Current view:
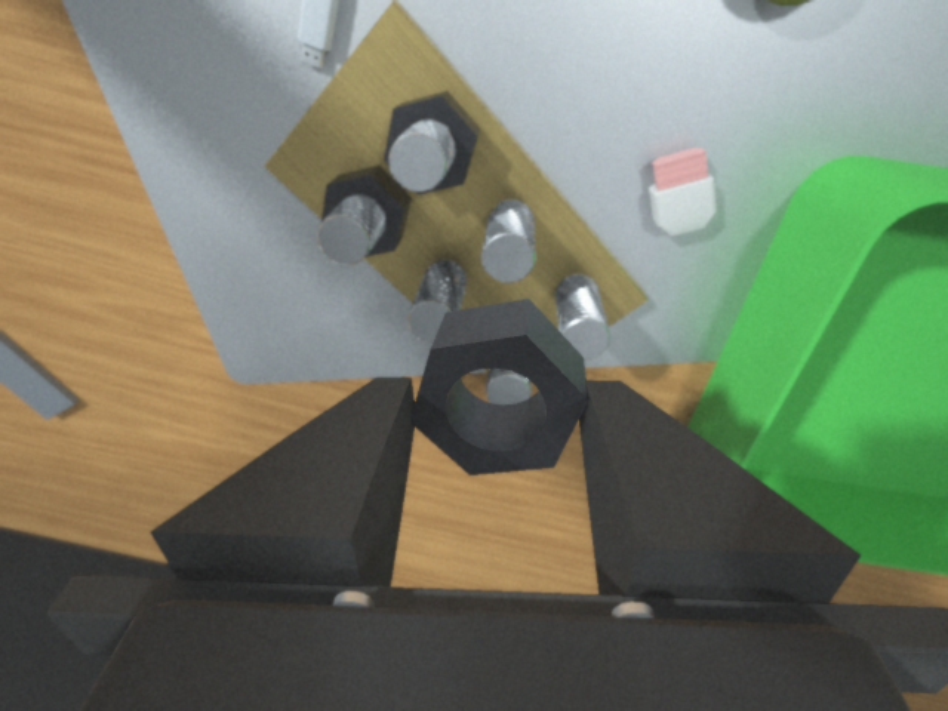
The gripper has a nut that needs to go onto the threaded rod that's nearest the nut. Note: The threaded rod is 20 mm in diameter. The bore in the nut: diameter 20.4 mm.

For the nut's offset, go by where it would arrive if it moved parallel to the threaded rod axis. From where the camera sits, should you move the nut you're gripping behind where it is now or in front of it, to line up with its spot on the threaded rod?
Behind
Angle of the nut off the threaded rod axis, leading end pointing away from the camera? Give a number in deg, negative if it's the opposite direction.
3
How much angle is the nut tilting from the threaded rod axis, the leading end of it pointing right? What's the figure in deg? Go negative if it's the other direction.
2
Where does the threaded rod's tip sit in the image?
[508, 259]
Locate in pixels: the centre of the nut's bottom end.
[502, 368]
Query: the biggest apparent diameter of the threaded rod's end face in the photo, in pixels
50
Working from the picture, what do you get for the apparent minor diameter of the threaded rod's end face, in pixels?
47
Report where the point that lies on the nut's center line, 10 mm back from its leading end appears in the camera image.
[498, 392]
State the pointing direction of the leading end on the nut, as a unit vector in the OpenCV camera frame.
[0.13, -0.49, 0.86]
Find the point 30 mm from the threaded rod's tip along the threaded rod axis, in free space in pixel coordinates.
[505, 295]
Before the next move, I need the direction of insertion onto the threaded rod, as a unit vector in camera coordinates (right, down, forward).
[0.08, -0.53, 0.84]
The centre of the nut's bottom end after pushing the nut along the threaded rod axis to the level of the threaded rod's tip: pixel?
[510, 244]
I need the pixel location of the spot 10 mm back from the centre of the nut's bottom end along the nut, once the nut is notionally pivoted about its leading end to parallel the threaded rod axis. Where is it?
[500, 394]
